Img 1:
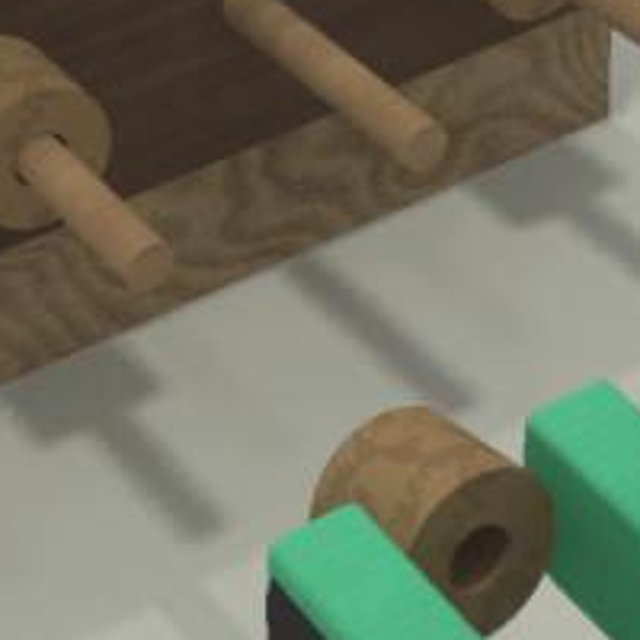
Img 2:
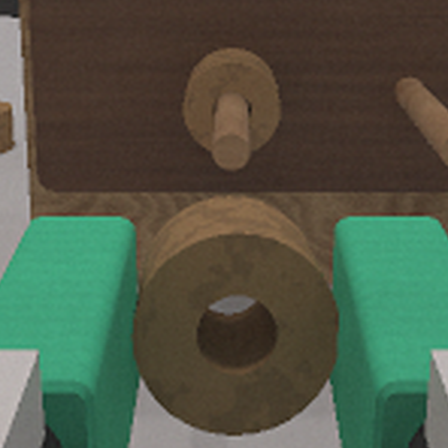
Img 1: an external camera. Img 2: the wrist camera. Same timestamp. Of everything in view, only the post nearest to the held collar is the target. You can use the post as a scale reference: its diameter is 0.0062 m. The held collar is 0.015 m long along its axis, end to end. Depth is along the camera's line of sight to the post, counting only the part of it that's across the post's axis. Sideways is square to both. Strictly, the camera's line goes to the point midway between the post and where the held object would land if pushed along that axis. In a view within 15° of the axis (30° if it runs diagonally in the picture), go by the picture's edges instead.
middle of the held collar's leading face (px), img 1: (385, 493)
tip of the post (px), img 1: (151, 267)
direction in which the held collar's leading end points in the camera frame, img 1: [-0.56, -0.36, 0.75]
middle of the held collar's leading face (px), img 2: (229, 280)
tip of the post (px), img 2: (231, 152)
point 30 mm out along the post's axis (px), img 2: (230, 226)
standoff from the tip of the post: 46.0 mm
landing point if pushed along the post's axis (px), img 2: (231, 148)
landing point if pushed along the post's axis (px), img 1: (150, 263)
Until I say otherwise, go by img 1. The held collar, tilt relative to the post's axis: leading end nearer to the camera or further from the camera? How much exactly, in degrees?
5° further
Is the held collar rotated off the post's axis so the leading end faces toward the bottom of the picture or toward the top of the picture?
down
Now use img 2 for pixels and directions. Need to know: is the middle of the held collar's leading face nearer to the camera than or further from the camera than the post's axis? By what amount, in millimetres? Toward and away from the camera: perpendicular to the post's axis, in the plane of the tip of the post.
0.5 mm nearer
